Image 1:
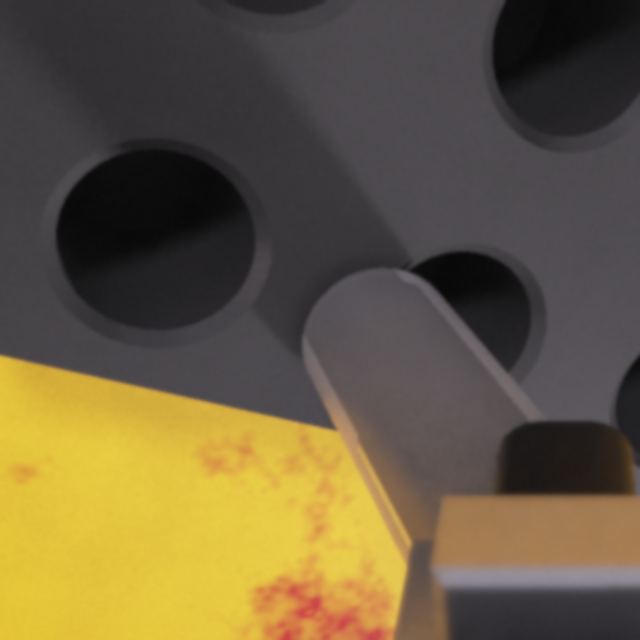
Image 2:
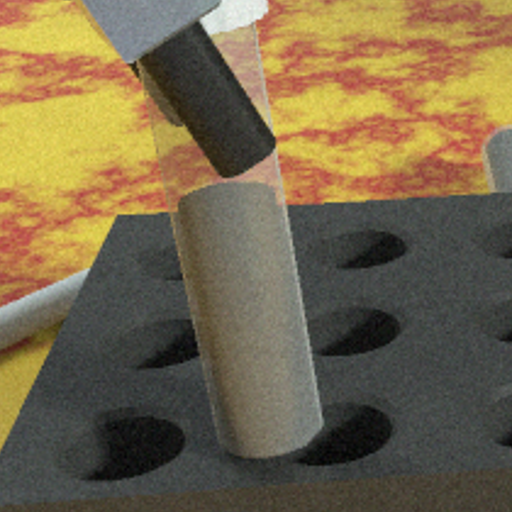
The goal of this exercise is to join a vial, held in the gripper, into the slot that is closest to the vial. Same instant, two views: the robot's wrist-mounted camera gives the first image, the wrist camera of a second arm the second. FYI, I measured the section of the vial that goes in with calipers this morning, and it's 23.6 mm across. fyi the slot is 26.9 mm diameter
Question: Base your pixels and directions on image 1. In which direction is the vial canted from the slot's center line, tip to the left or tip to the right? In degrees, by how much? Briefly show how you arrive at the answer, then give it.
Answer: Tip at (377, 338)
30 mm back along its center line: (433, 422)
If it were straight, that would be at (434, 429)
The difference has a component of 0.5 px to the left
At about 7.31 px/mm, that's 0.5 / 7.31 = 0.1 mm
Its tail end leans asin(0.1 / 30) = 0° that way
=> 0°

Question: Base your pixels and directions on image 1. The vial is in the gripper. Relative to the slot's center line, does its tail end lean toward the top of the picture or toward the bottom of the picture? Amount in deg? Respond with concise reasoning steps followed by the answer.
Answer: Tip at (377, 338)
30 mm back along its center line: (433, 422)
If it were straight, that would be at (434, 429)
The difference has a component of 7.1 px toward the top of the picture
At about 6.46 px/mm, that's 7.1 / 6.46 = 1.1 mm
Its tail end leans asin(1.1 / 30) = 2° that way, so its tip points toward the bottom of the picture
=> 2° up

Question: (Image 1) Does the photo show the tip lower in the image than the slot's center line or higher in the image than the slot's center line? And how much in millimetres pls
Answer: 2.7 mm higher

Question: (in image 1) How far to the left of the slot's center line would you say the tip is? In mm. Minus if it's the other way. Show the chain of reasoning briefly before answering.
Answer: Tip at (377, 338), slot at (458, 334)
Gap along the axis ≈ 2.2 mm
Pushed straight in, it lands at (373, 333)
Its miss has a component of 84.6 px to the left
Scale that way ≈ 6.16 px/mm
Offset = 84.6 / 6.16 = 13.7 mm
=> +13.7

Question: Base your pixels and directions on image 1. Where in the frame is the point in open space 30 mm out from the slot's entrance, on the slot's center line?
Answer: (524, 419)

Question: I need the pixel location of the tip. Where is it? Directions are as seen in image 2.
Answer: (271, 432)

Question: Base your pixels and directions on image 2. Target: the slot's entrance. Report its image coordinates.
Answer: (333, 427)

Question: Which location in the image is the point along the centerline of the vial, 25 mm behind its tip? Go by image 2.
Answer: (252, 336)

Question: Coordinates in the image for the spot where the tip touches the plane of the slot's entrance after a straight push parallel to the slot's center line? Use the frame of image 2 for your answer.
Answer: (272, 440)
